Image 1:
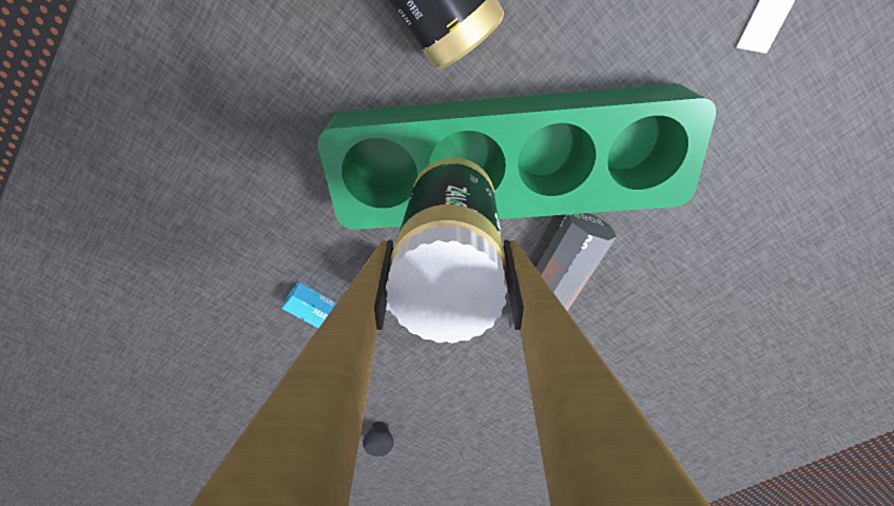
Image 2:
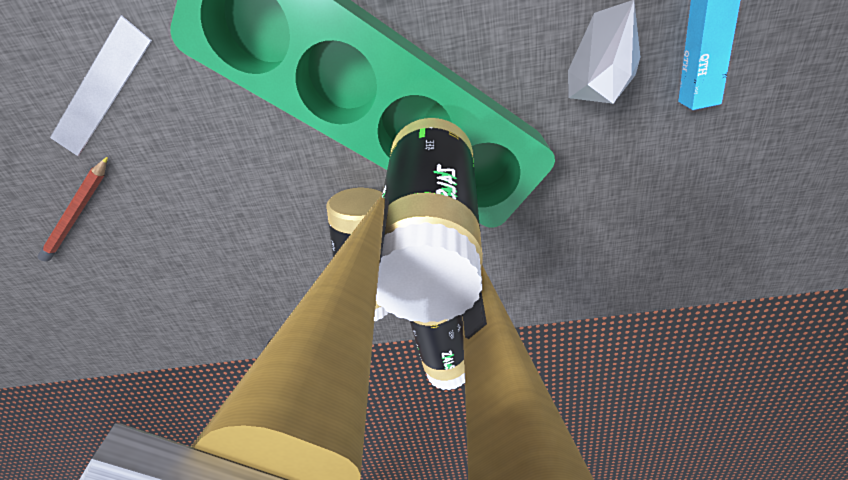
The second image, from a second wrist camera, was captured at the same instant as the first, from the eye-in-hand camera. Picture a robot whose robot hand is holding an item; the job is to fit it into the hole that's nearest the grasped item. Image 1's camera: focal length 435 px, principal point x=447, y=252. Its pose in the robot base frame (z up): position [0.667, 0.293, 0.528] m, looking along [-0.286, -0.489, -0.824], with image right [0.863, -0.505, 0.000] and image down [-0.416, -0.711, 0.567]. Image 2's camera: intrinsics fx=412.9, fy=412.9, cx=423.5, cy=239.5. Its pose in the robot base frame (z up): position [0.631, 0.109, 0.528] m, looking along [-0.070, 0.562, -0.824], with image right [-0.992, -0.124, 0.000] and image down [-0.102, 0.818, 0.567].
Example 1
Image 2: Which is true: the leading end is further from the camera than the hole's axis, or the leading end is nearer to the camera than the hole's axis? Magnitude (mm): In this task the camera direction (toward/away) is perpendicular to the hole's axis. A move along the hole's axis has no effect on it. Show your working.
Image 2: leading end at x=431, y=154, hole at x=415, y=133
Image 1: leading end at x=453, y=196, hole at x=467, y=168
Let g be the gap along the axis, d the offset away from image 2's camera, and s the offset to the right in image 2
s ≈ 9.5 mm
In image 2 it looks 10.6 mm out along the axis: 0.34 g + 0.94 d - 0.05 s = 10.6
In image 1 it looks 14.3 mm out along the axis: 0.4 g - 0.79 d + 0.47 s = 14.3
Solving: g = 27.9 mm, d = 1.7 mm
So: further, 1.7 mm
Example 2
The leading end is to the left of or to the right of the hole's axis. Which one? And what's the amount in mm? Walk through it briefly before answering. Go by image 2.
Leading end at x=431, y=154, hole at x=415, y=133
Gap along the axis ≈ 27.8 mm
Pushed straight in, it lands at x=431, y=136
Its miss has a component of 15.8 px to the right
Scale that way ≈ 1.67 px/mm
Offset = 15.8 / 1.67 = 9.5 mm
So: right, 9.5 mm
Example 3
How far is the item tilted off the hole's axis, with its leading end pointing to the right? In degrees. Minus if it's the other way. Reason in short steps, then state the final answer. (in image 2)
Leading end at x=431, y=154
50 mm back along its center line: x=428, y=210
If it were straight, that would be at x=433, y=199
The difference has a component of 4.5 px to the left
At about 2.22 px/mm, that's 4.5 / 2.22 = 2.0 mm
Its tail end leans asin(2.0 / 50) = 2° that way, so its leading end points to the right
So: 2
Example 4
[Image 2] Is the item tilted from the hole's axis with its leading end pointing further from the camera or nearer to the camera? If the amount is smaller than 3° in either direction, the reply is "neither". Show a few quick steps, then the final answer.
Leading end at x=431, y=154
50 mm back along its center line: x=428, y=210
If it were straight, that would be at x=433, y=199
The difference has a component of 11.4 px further from the camera
At about 1.94 px/mm, that's 11.4 / 1.94 = 5.9 mm
Its tail end leans asin(5.9 / 50) = 7° that way, so its leading end points nearer to the camera
So: nearer
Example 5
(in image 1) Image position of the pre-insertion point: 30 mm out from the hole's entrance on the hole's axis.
x=469, y=191
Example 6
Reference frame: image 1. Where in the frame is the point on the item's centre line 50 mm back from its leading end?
x=450, y=236
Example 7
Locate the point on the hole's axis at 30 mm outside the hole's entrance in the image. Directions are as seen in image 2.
x=414, y=153
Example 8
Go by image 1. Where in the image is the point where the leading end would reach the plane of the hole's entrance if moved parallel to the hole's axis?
x=452, y=175
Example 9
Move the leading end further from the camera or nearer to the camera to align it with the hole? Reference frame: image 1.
nearer
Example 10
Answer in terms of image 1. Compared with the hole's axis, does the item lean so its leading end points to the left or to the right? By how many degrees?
right, 2°
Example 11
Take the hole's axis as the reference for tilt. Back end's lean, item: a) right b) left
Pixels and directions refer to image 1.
b
